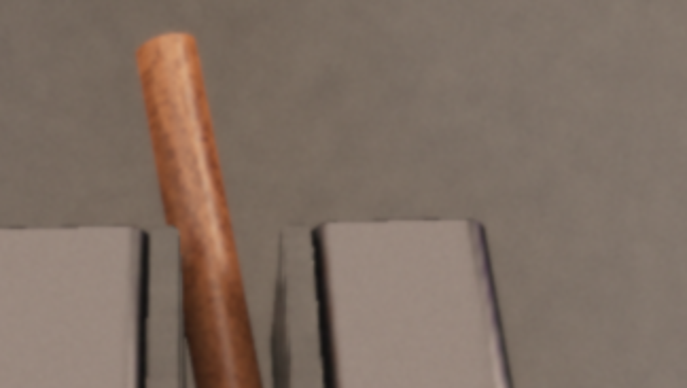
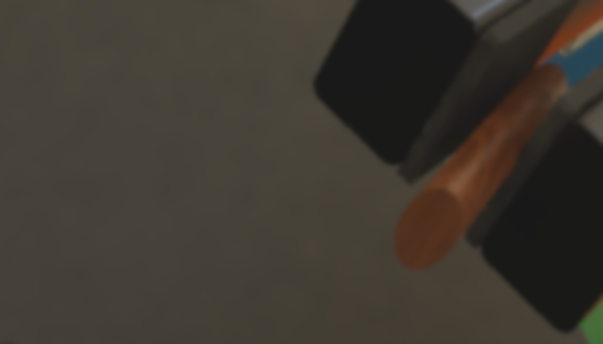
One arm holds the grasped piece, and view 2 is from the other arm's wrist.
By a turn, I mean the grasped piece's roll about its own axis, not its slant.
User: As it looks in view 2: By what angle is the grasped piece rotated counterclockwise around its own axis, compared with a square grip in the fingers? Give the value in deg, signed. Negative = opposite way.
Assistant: +7
